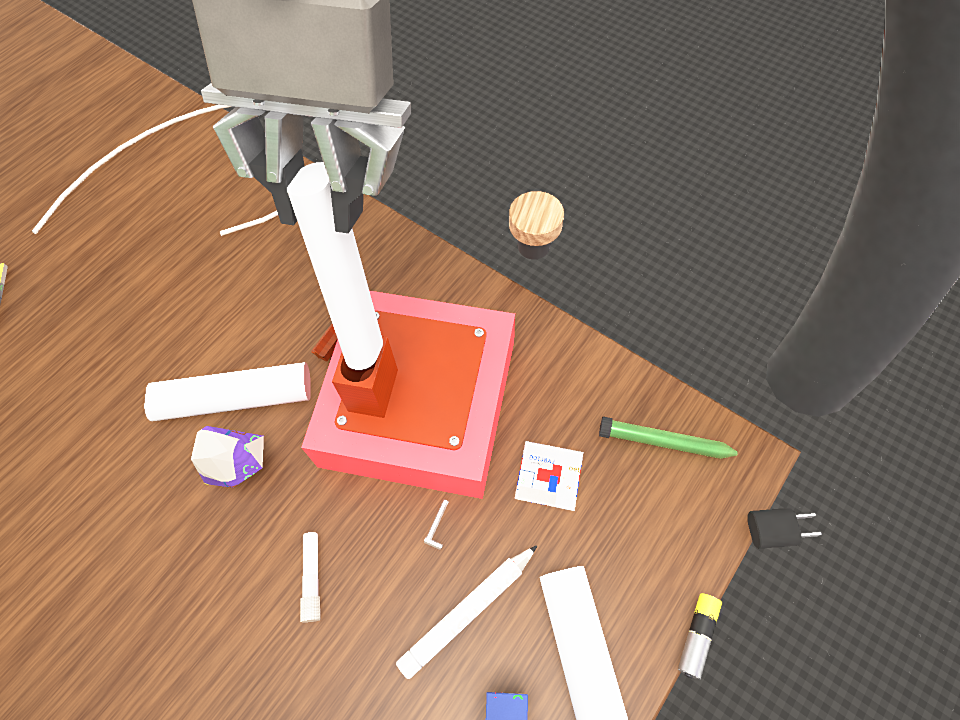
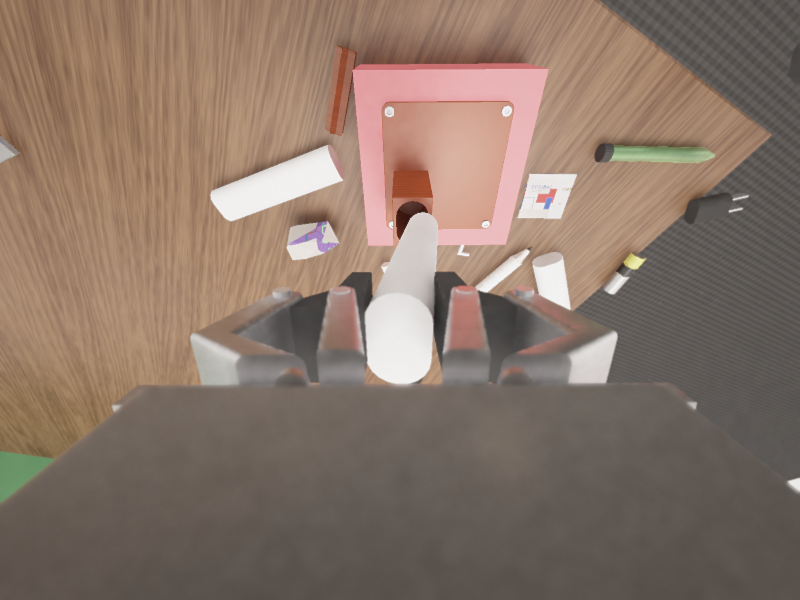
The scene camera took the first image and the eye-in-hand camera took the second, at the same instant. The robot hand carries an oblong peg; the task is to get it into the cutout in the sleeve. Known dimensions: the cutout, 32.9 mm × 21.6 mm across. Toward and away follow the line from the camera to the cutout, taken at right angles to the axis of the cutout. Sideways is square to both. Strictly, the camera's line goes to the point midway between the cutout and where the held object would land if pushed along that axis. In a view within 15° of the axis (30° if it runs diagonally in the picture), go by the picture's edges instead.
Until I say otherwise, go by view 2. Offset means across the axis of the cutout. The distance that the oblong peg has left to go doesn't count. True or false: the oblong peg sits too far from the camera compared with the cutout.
True
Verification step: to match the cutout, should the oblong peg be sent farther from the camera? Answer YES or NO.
NO
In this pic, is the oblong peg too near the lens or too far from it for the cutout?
Too far
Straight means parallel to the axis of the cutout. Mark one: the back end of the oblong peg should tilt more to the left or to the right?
right
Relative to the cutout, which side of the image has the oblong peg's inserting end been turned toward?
Right
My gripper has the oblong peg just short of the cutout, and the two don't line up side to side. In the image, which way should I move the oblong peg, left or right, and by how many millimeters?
Left, 6.0 mm
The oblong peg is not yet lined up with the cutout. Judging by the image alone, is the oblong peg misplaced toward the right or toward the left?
Toward the right
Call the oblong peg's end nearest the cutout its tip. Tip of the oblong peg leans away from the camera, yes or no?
Yes
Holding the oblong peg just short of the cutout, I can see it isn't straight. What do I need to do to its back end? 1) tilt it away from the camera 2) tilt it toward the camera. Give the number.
1
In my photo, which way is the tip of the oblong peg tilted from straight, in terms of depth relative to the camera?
Away from the camera
